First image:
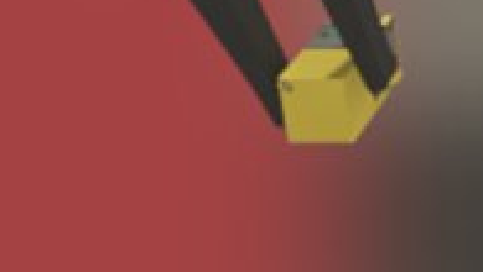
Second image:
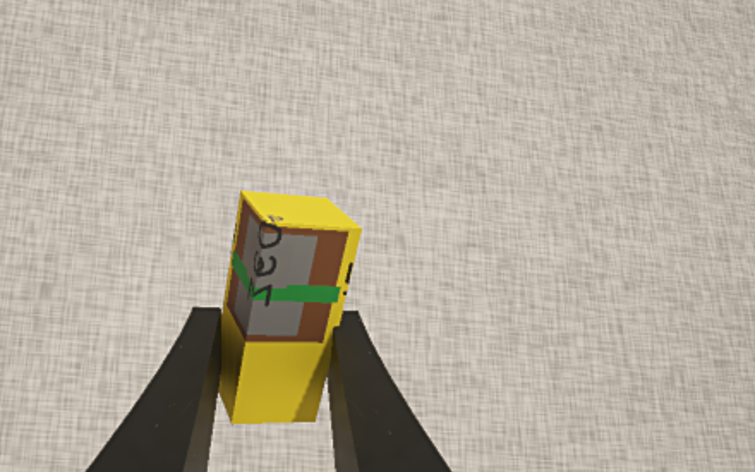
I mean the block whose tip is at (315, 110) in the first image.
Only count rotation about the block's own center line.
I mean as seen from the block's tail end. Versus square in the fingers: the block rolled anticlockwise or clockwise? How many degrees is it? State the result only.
18 degrees anticlockwise
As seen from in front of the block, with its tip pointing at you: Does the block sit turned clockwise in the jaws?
Yes
